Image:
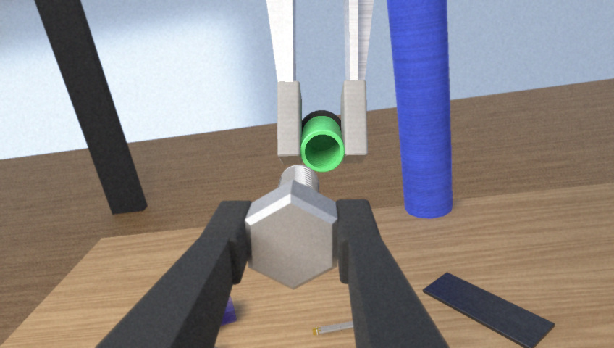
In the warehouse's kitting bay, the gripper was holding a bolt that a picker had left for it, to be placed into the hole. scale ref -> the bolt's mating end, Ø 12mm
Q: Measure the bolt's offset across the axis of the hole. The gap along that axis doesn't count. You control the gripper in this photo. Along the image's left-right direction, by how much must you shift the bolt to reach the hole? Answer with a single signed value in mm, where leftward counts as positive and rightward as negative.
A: -7 mm
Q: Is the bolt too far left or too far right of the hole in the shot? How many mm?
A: Left, 7 mm
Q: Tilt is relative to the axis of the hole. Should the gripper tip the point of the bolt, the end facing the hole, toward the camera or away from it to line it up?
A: Toward the camera
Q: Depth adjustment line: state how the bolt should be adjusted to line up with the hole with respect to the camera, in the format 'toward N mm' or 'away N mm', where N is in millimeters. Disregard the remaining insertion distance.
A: toward 1 mm
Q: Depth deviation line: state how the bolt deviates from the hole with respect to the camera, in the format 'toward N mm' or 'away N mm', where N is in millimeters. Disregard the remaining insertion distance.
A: away 1 mm
